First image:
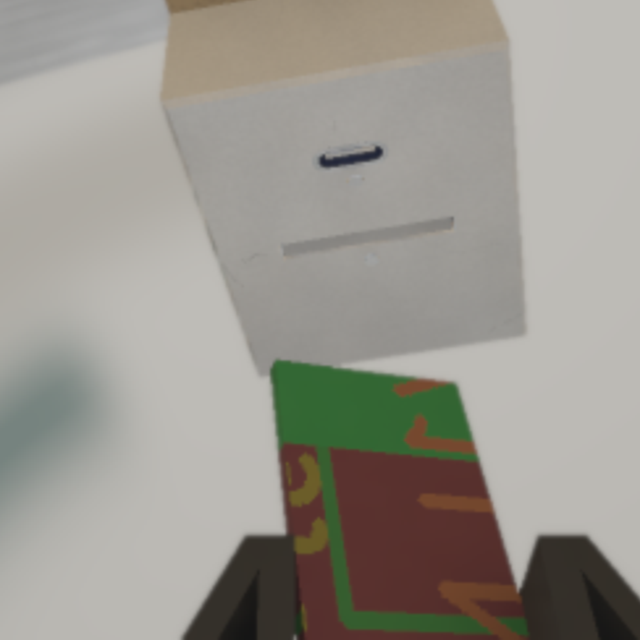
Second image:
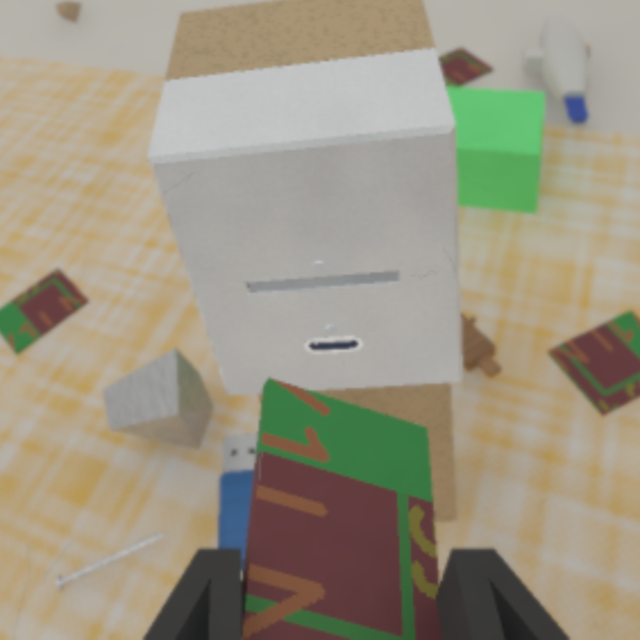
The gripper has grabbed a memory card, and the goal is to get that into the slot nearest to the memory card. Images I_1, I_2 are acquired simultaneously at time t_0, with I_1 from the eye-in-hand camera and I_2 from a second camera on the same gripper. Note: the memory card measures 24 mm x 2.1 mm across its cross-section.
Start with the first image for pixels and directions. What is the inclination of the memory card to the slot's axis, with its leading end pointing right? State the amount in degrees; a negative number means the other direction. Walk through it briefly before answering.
Leading end at (365, 375)
20 mm back along its center line: (399, 546)
If it were straight, that would be at (387, 549)
The difference has a component of 12.4 px right
At about 9.74 px/mm, that's 12.4 / 9.74 = 1.3 mm
Its rear end leans asin(1.3 / 20) = 4° that way, so its leading end points left
Final answer: -4
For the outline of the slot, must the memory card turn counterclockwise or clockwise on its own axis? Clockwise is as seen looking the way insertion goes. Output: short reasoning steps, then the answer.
Across its leading end, its midline runs from (272, 363) to (453, 386)
Matched to the slot, that would run from (268, 395) to (462, 354)
So it's rolled about 30° clockwise
Final answer: Counterclockwise
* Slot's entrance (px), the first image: (367, 238)
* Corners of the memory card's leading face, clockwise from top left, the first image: (275, 358), (456, 380), (449, 391), (269, 369)
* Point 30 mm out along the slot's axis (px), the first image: (398, 441)
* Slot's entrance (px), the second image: (322, 283)
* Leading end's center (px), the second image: (346, 405)
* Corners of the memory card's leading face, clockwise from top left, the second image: (268, 376), (427, 426), (420, 433), (263, 384)
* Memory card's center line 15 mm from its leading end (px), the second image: (344, 516)
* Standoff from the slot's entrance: 21.4 mm
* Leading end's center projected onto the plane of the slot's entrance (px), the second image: (339, 284)
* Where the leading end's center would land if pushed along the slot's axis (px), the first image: (348, 238)
